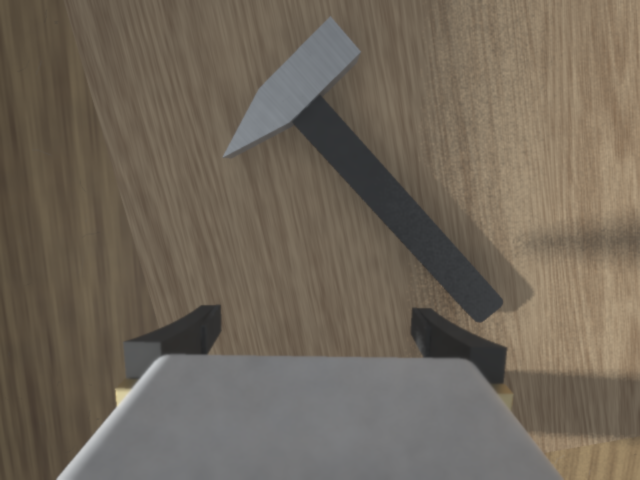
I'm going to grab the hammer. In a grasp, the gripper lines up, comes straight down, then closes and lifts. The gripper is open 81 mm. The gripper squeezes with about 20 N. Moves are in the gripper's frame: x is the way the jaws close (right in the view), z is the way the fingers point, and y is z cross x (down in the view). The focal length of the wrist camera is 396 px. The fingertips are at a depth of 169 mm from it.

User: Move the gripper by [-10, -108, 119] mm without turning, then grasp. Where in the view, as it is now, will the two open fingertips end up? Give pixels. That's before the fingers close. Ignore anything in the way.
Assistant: [244, 98] and [364, 100]

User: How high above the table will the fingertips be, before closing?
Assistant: 6 mm

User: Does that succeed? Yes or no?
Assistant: Yes

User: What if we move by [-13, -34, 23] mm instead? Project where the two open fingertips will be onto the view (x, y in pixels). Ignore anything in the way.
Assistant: [202, 229] and [375, 232]
